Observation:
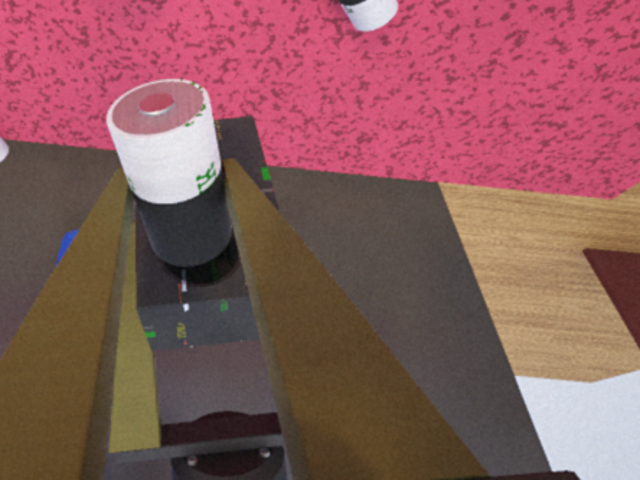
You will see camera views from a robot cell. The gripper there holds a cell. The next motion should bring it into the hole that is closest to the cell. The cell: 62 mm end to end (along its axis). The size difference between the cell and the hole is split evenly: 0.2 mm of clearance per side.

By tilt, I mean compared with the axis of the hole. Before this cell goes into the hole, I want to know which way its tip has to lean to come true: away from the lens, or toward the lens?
Away from the lens

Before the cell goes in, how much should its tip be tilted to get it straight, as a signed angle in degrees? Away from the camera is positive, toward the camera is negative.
+12°

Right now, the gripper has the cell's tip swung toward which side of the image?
Right

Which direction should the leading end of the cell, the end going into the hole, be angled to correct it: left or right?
left

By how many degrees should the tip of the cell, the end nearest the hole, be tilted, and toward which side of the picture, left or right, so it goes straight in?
8° to the left

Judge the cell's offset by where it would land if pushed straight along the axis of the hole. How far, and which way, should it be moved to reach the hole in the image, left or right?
3 mm right

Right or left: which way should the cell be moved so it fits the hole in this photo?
right

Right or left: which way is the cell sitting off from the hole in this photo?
left
